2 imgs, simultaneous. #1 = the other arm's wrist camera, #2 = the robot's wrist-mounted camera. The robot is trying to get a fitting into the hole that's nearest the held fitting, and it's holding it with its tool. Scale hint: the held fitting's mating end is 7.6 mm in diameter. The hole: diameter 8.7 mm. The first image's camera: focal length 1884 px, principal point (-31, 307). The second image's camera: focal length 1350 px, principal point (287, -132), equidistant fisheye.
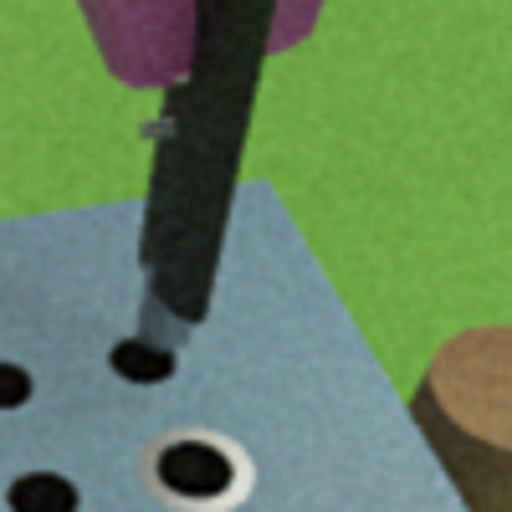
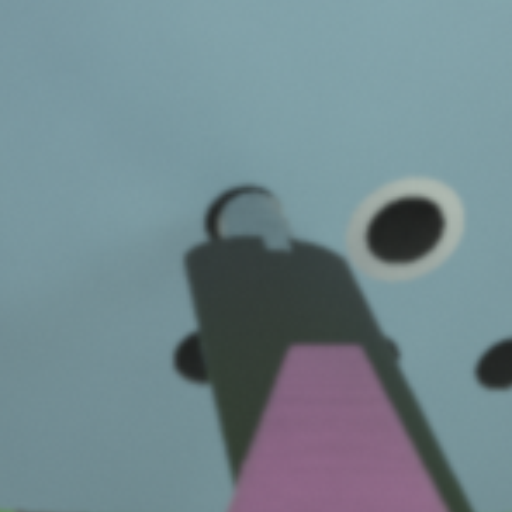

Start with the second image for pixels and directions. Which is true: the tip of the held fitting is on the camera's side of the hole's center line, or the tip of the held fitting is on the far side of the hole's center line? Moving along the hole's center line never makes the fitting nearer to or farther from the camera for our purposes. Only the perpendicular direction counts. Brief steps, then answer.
The second image: tip at (251, 220), hole at (243, 219)
The first image: tip at (162, 333), hole at (142, 360)
Let g be the gap along the axis, d the offset away from the second image's camera, and s the offset to the right in the second image
s ≈ 0.9 mm
In the second image it looks 0.4 mm out along the axis: 0.57 g + 0.82 d = 0.4
In the first image it looks 4.0 mm out along the axis: 0.71 g - 0.56 d - 0.42 s = 4.0
Solving: g = 4.2 mm, d = -2.5 mm
So: camera's side
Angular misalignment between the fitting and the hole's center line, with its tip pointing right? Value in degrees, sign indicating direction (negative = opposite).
0
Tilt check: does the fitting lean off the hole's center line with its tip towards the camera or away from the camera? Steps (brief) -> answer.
Tip at (251, 220)
20 mm back along its center line: (287, 319)
If it were straight, that would be at (291, 326)
The difference has a component of 8.0 px towards the camera
At about 7.68 px/mm, that's 8.0 / 7.68 = 1.0 mm
Its back end leans asin(1.0 / 20) = 3° that way, so its tip points away from the camera
So: away
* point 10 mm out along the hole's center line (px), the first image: (150, 306)
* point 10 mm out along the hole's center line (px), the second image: (260, 268)
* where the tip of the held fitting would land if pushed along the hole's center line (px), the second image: (244, 201)
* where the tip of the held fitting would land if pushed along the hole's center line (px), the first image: (159, 355)
